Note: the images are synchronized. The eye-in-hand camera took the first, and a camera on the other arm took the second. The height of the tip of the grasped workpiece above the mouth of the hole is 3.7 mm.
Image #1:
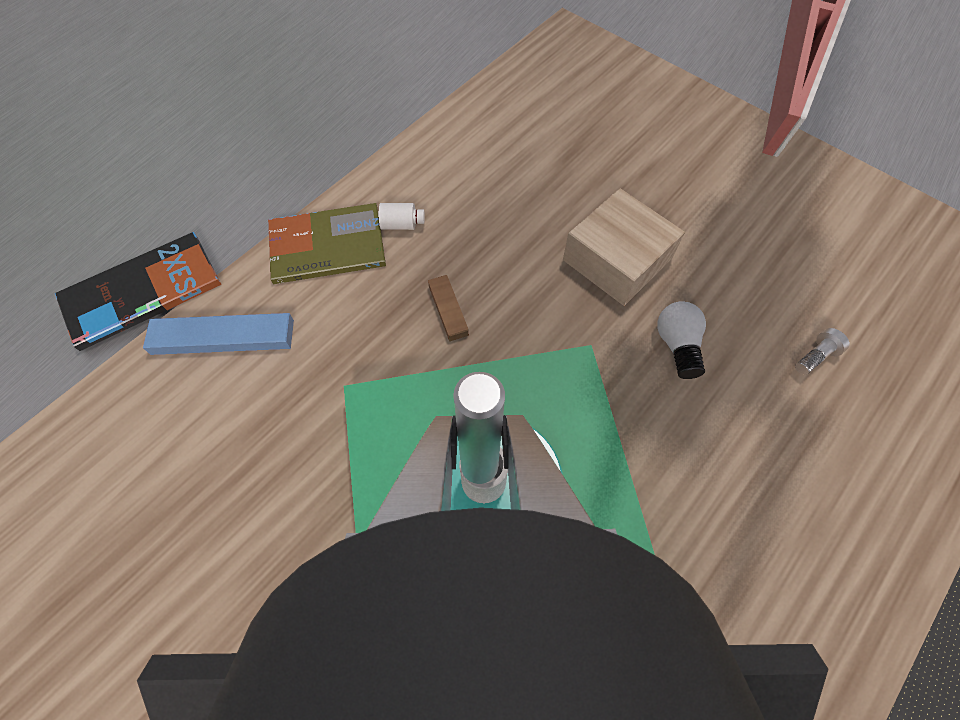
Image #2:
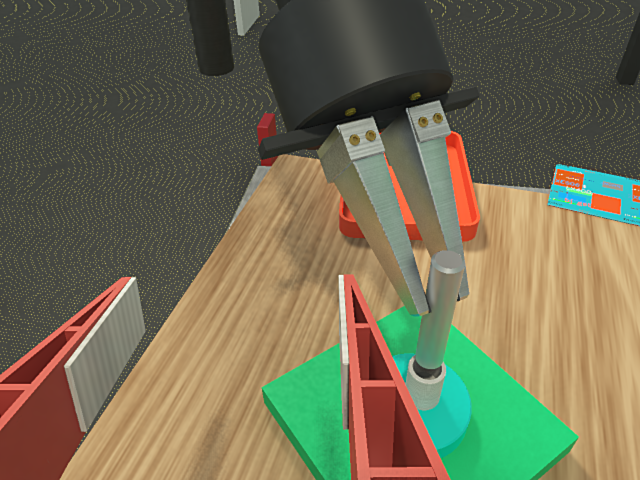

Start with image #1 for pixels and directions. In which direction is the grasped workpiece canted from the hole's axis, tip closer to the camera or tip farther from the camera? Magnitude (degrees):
0 degrees
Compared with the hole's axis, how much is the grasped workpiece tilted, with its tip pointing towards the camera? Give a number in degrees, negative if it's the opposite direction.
0
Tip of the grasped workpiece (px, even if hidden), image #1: (479, 466)
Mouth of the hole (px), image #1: (484, 464)
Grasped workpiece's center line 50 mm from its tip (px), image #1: (479, 421)
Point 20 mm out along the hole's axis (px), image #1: (484, 448)
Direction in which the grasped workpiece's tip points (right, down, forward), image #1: [0.00, 0.45, 0.89]
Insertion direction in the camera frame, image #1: [0.00, 0.44, 0.90]
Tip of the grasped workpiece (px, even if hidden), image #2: (428, 359)
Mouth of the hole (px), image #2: (427, 367)
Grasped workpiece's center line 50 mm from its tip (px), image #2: (441, 295)
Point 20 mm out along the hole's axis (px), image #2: (431, 343)
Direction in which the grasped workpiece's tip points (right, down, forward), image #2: [0.02, 0.74, 0.67]
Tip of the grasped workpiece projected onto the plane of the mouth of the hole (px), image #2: (428, 363)
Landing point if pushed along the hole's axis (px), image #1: (479, 469)
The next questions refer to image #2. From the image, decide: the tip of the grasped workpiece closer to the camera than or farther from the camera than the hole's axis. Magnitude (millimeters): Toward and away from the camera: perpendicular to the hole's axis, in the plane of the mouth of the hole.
Farther, 2.7 mm
